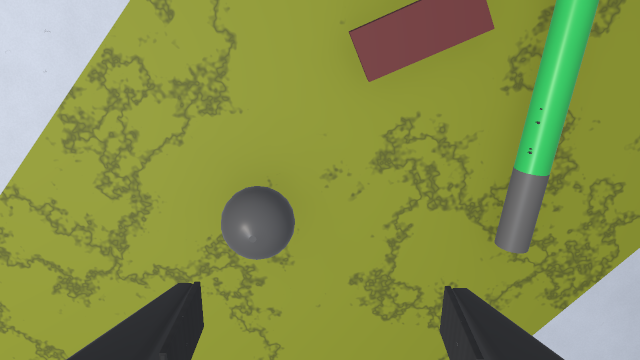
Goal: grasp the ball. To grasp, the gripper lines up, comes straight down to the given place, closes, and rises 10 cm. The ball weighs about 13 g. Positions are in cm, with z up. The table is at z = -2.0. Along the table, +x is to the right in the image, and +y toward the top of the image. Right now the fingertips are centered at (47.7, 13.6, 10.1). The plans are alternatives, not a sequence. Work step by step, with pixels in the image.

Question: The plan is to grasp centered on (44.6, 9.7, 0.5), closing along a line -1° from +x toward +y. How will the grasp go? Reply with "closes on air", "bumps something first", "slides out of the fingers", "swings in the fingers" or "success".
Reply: Open fingertips: (194, 256) and (320, 258)
Their height above the table: 2.5 cm
Way in: clear.
The fingers overlap it by 0.8 cm from their tips.
They meet a corner or a slope.
That's too steep for friction to hold.
Answer: slides out of the fingers

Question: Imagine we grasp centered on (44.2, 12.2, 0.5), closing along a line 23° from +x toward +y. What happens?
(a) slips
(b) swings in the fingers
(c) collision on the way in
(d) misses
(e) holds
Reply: Open fingertips: (187, 229) and (305, 183)
Their height above the table: 2.5 cm
Way in: clear.
The fingers overlap it by 0.9 cm from their tips.
They meet a corner or a slope.
That's too steep for friction to hold.
Answer: a
